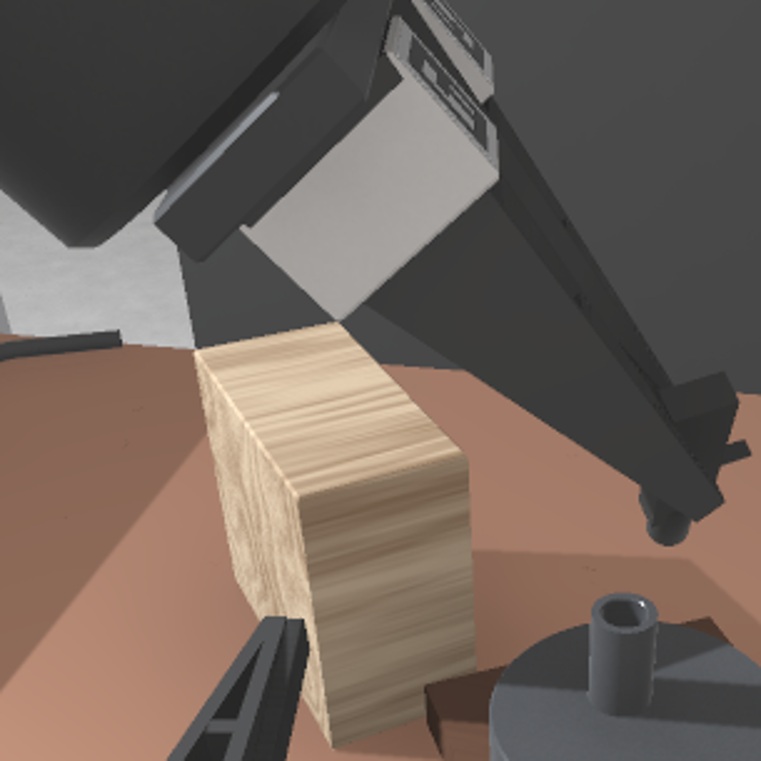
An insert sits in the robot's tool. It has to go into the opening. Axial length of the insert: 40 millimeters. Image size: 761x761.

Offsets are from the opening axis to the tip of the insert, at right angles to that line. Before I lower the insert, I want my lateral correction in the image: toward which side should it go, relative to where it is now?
The left.
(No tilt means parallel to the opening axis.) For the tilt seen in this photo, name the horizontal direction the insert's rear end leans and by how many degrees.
Right, 4°
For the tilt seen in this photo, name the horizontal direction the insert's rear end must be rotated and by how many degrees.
Left, 4°
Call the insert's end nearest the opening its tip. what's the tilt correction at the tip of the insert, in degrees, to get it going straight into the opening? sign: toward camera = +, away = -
+29°
